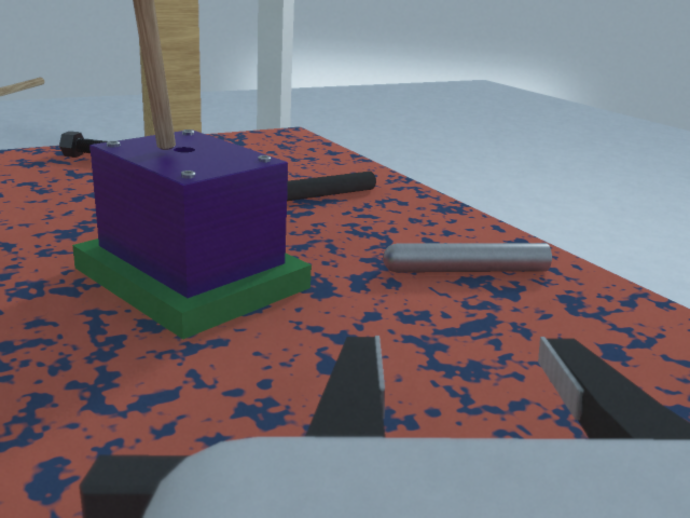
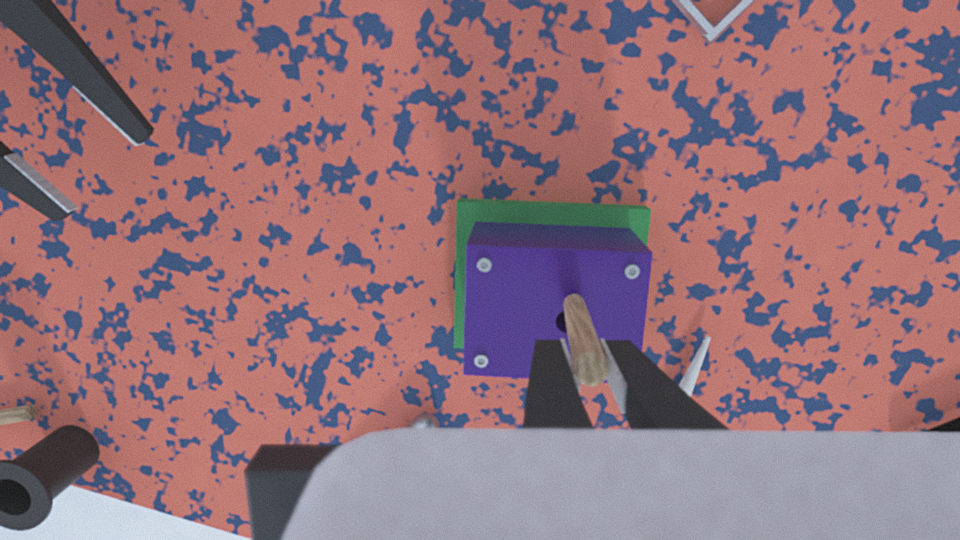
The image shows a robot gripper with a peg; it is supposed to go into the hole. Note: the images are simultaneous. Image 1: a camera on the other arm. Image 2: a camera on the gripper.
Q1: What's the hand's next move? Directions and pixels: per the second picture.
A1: Tilt the peg's tail end 10 deg away from the viewer, pivoting on its tip. Shift the peg 3.0 mm to the left and 5.4 mm away from the viewer. Then guide it straight in.
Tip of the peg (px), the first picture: [166, 147]
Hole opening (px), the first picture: [184, 149]
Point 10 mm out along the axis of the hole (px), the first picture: [183, 120]
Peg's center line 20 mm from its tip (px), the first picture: [157, 88]
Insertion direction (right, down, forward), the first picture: [-0.06, 0.91, 0.40]
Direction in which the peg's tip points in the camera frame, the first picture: [0.00, 0.84, 0.54]
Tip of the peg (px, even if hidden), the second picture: [573, 303]
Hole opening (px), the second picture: [567, 321]
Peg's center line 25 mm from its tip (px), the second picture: [578, 319]
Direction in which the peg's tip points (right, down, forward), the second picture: [0.11, -0.10, 0.99]
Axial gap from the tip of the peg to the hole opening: 1.4 mm
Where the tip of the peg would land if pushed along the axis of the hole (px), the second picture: [573, 302]
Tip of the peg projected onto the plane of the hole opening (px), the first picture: [166, 151]
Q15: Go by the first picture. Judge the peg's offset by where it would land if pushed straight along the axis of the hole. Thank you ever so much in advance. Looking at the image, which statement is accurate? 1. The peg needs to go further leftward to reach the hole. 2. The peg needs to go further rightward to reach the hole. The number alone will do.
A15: 2
